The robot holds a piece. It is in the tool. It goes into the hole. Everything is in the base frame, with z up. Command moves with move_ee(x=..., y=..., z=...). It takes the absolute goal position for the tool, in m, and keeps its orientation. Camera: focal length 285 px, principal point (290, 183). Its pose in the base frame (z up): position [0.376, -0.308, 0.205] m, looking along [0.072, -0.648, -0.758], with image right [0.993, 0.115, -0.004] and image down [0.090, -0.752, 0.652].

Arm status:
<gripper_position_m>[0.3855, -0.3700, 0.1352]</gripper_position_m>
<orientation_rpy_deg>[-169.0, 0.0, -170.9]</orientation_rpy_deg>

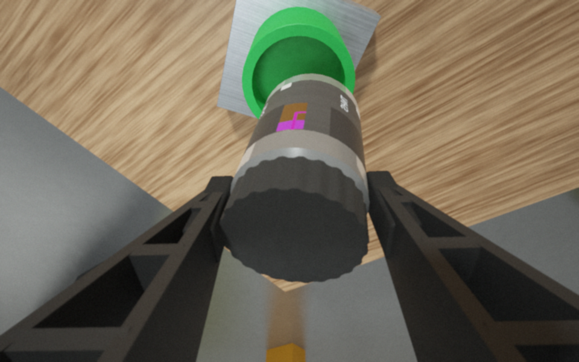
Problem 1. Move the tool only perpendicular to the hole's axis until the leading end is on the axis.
move_ee(x=0.3807, y=-0.3706, z=0.1352)
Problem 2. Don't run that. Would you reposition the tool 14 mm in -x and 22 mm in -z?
move_ee(x=0.3715, y=-0.3700, z=0.1132)
